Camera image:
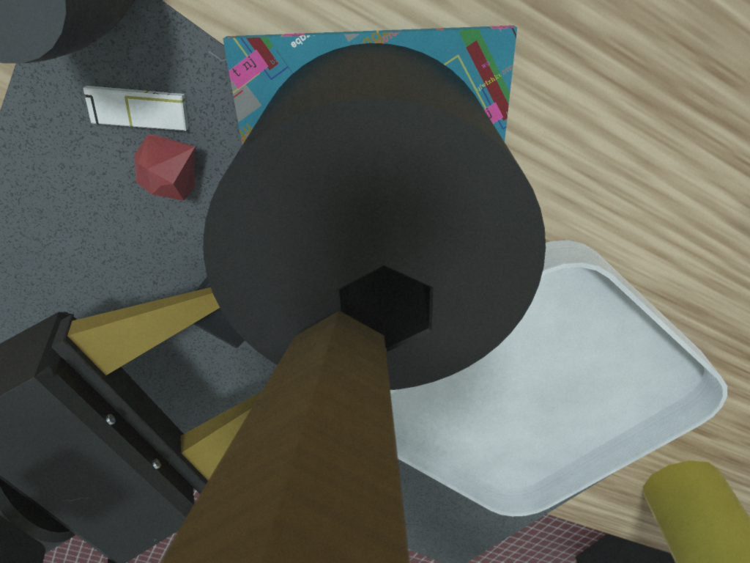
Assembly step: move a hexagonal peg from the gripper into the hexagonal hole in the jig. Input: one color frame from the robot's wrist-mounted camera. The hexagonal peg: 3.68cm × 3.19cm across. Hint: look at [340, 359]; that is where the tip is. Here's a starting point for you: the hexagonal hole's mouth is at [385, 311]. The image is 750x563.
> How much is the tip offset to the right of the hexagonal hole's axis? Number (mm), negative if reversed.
-16

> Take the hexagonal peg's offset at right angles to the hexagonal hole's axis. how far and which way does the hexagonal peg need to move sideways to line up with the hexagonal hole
16 mm right

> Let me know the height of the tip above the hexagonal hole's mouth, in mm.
9 mm

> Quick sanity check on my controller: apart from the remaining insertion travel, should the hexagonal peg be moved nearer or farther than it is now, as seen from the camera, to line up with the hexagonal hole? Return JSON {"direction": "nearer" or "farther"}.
{"direction": "nearer"}

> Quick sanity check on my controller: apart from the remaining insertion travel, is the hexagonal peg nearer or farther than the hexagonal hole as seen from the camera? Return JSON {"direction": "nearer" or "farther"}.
{"direction": "farther"}

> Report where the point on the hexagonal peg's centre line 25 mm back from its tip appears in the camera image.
[335, 382]

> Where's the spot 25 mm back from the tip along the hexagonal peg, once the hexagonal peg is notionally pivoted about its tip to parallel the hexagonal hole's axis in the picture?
[335, 413]

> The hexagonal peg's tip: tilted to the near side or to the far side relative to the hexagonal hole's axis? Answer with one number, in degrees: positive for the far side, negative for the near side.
26

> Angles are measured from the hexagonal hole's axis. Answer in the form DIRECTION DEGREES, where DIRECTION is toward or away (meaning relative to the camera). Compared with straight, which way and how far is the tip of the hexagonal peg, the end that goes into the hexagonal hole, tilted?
away 26

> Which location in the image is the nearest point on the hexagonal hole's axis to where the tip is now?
[385, 327]

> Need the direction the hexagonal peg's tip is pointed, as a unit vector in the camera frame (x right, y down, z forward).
[-0.01, -0.14, 0.99]

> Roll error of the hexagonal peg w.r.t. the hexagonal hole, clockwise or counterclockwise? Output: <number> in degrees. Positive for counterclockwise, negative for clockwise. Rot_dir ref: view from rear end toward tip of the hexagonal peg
-2

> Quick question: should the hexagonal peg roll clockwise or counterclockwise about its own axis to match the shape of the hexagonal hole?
Counterclockwise

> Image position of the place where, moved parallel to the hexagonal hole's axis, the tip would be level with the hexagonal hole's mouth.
[341, 342]
